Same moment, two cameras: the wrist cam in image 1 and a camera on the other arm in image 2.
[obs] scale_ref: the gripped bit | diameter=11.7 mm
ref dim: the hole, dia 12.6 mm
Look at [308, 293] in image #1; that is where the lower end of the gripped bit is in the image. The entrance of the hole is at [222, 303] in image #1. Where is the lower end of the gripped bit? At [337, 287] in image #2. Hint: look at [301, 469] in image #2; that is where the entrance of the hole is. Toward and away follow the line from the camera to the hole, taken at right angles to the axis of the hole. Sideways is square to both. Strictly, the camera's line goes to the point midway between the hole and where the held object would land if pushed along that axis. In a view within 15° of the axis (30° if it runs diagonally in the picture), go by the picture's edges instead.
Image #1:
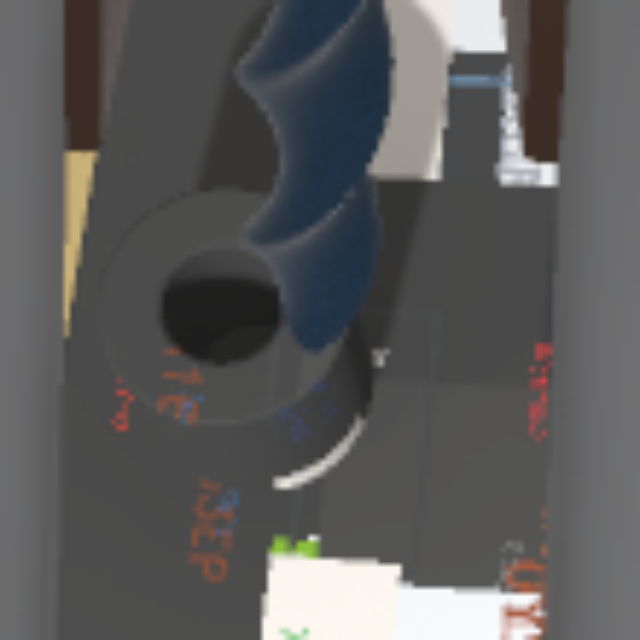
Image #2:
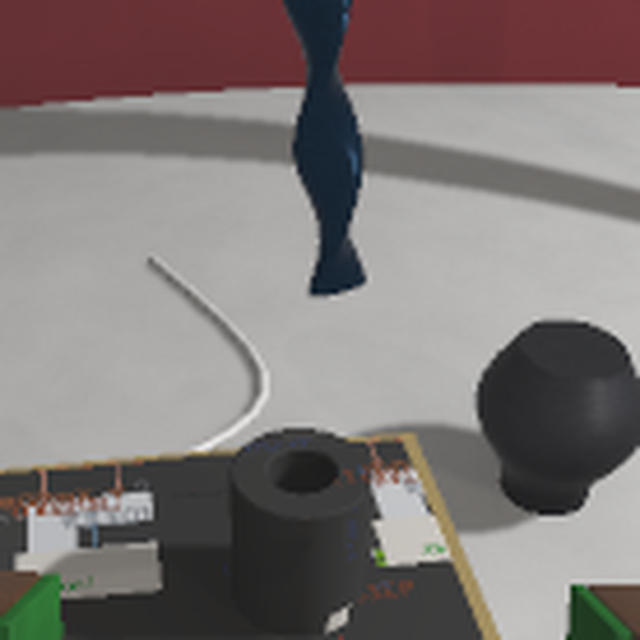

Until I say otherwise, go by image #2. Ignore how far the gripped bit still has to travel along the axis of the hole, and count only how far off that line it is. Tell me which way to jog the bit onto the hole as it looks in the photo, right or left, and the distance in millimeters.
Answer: Left, 4.7 millimeters
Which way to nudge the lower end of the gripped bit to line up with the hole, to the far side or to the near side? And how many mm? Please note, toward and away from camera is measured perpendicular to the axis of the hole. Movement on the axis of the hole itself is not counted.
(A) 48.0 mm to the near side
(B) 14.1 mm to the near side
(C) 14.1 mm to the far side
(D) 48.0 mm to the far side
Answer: B
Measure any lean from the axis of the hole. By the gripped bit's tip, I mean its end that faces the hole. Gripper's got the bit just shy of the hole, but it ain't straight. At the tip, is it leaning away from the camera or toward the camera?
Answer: Toward
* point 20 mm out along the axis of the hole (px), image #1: [194, 240]
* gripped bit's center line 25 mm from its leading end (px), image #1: [311, 175]
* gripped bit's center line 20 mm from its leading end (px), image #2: [330, 181]
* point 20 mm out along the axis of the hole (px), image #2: [305, 379]
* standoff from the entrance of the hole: 30.5 mm
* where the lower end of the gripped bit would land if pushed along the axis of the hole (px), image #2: [329, 424]
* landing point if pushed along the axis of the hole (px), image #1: [338, 383]
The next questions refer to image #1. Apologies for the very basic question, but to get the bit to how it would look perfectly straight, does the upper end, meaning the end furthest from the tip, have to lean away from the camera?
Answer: No
